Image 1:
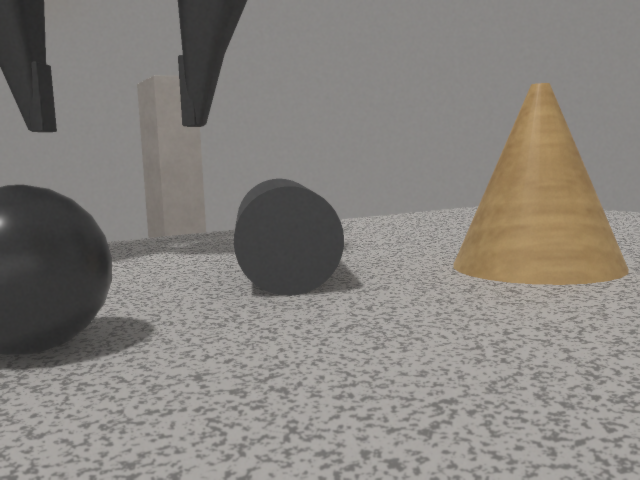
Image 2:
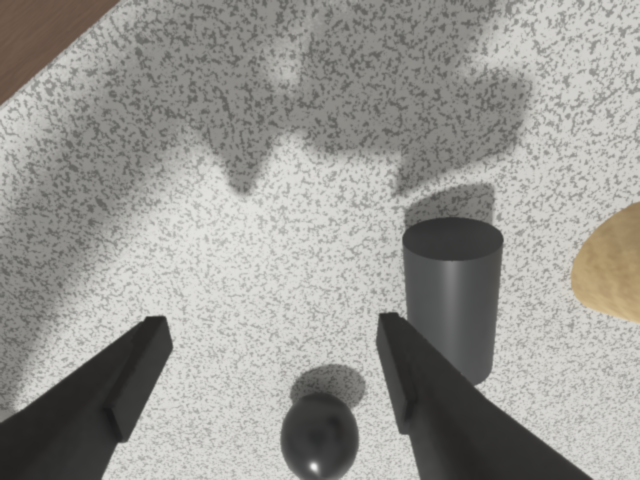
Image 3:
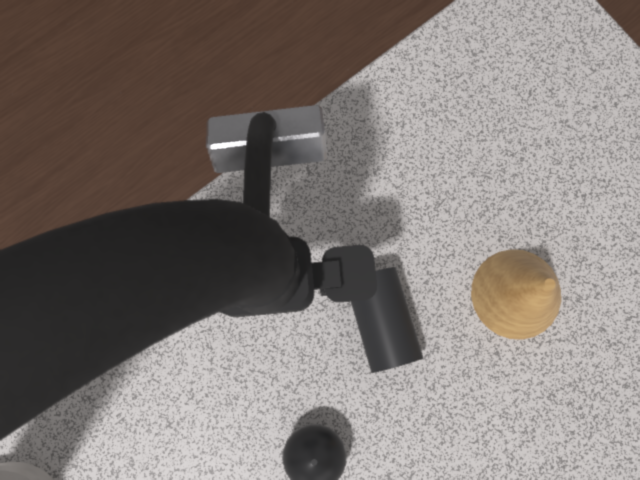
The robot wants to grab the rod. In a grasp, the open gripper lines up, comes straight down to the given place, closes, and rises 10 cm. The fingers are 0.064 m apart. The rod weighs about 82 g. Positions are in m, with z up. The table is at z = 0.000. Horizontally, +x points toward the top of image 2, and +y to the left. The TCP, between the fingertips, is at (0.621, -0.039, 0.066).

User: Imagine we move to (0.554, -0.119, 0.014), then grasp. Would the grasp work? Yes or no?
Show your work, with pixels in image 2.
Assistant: Open fingertips: (377, 356) and (492, 354)
Their height above the table: 0.014 m
Way in: clear.
The fingers overlap it by 0.025 m from their tips.
They meet a corner or a slope.
That's too steep for friction to hold.
Answer: No

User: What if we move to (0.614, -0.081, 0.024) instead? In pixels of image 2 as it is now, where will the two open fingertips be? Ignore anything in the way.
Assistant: (305, 273) and (449, 272)

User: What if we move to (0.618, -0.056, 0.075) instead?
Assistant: (220, 358) and (437, 353)

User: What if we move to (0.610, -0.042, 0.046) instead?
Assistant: (203, 315) and (371, 313)

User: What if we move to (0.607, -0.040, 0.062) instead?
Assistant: (185, 353) and (373, 349)

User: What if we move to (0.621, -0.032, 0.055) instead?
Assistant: (159, 309) and (347, 306)

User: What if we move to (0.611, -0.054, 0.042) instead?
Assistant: (235, 305) and (398, 303)

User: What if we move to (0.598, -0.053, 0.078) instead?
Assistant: (214, 414) and (420, 408)
